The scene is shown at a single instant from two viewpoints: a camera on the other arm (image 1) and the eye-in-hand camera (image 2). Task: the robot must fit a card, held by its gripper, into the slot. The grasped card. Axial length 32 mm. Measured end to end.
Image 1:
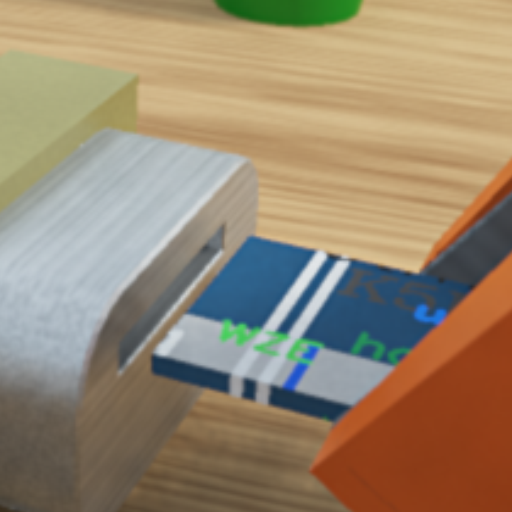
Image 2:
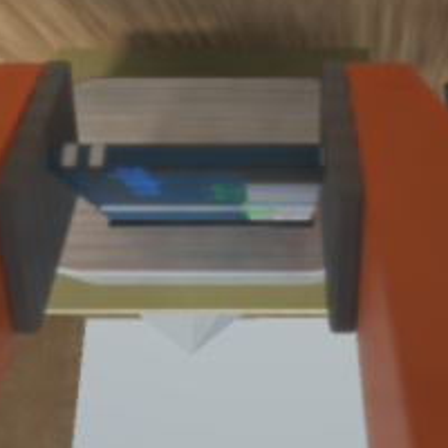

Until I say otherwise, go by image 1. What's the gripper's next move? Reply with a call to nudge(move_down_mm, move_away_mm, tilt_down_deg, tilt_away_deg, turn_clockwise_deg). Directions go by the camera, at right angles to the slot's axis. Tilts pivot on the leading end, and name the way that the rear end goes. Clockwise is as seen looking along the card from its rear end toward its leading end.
nudge(0.1, 0.0, 0, 0, 0)
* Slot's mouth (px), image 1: (175, 292)
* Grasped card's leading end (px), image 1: (203, 298)
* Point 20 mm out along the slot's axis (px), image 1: (386, 345)
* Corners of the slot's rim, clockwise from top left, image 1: (225, 222), (223, 250), (118, 374), (119, 343)
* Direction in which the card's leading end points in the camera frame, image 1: [-0.92, -0.19, 0.34]
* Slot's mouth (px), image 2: (211, 212)
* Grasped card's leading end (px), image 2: (210, 209)
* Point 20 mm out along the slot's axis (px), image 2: (199, 183)
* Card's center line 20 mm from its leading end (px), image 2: (197, 180)
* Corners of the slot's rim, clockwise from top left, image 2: (111, 198), (312, 198), (313, 226), (108, 226)
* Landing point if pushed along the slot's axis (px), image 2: (211, 212)
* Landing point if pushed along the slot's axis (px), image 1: (175, 292)
